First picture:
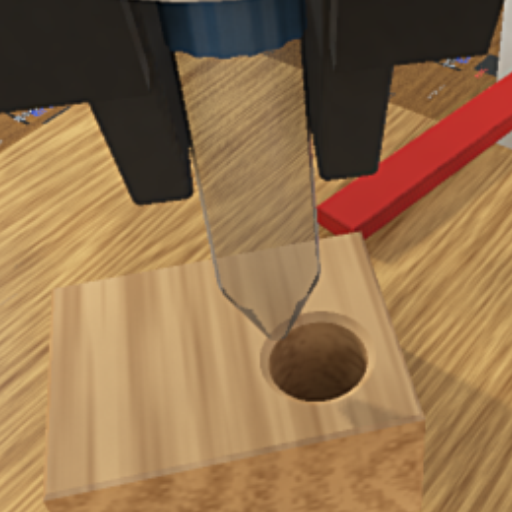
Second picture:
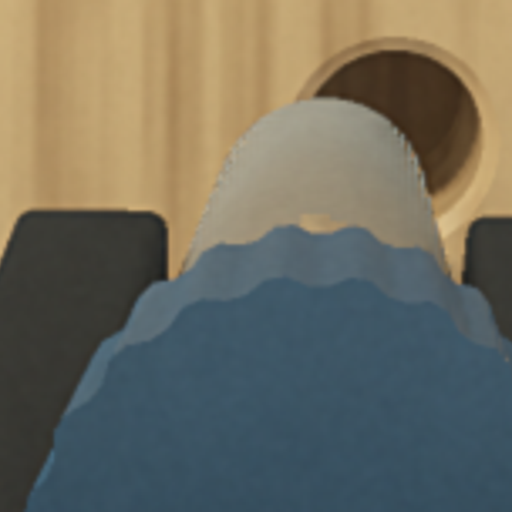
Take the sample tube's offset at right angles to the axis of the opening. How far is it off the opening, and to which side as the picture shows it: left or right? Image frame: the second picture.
8.9 mm to the left
